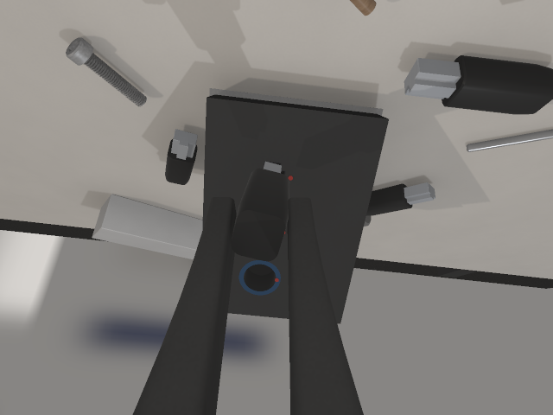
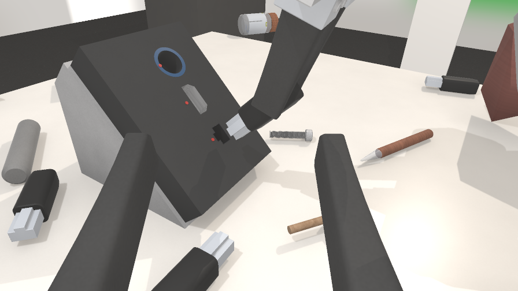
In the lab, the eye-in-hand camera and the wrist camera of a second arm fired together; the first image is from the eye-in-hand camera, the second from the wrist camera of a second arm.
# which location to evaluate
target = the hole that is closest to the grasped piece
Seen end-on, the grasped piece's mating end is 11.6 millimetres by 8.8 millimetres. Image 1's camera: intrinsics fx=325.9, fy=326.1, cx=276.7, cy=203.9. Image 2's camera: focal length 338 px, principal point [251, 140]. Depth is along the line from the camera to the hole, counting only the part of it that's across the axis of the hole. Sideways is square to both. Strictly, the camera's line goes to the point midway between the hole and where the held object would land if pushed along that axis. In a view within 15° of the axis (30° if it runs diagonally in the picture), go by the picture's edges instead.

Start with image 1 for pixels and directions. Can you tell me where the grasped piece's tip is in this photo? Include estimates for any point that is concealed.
[270, 176]

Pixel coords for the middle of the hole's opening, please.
[271, 175]

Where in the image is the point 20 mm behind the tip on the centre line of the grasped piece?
[266, 195]

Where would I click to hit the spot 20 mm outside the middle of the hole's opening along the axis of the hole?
[269, 191]

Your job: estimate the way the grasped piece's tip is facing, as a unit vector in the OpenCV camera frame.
[0.04, -0.40, 0.92]

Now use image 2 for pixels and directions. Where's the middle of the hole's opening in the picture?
[221, 133]

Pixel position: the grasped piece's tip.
[234, 130]

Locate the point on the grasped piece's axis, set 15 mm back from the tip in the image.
[250, 118]

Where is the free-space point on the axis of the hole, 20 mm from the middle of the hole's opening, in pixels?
[240, 119]

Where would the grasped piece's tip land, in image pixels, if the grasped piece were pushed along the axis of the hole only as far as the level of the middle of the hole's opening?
[224, 137]

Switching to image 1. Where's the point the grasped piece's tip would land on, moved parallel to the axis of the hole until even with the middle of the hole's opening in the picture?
[270, 169]

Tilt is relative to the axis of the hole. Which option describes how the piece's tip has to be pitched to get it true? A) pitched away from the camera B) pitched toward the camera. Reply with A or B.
A

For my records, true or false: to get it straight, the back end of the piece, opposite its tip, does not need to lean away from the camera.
True

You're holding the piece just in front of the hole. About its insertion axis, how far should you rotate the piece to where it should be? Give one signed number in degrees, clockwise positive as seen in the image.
-8°

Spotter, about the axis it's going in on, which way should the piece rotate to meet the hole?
Counterclockwise

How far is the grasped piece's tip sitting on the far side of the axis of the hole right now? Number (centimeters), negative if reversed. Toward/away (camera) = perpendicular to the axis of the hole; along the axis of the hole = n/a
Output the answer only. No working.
-0.27

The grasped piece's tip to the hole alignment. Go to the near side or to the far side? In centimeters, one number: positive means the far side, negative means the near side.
0.27

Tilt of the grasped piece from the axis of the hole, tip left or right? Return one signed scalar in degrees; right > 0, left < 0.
2

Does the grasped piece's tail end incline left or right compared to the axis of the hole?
Left

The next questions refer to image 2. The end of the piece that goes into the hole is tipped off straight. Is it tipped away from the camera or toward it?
toward

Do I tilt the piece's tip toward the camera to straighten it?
No.
